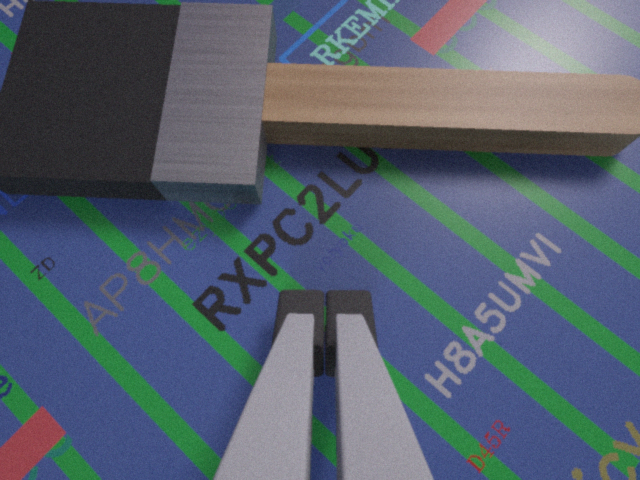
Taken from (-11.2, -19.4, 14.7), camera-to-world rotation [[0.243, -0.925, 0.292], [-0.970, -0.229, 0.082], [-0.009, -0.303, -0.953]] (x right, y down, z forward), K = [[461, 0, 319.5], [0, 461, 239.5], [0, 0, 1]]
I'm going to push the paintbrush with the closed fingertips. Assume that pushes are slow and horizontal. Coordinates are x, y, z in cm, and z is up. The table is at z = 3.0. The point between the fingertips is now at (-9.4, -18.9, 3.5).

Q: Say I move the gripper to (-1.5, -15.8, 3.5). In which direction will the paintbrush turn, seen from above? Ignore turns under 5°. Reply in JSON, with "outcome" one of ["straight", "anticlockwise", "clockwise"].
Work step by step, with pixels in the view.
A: The push goes from (325, 305) to (285, 27).
In the view, it goes mostly up.
The center of mass is at (251, 103).
The push's line passes right of the center of mass.
Pushing up, right of the center of mass, turns it counterclockwise.
Answer: {"outcome": "anticlockwise"}
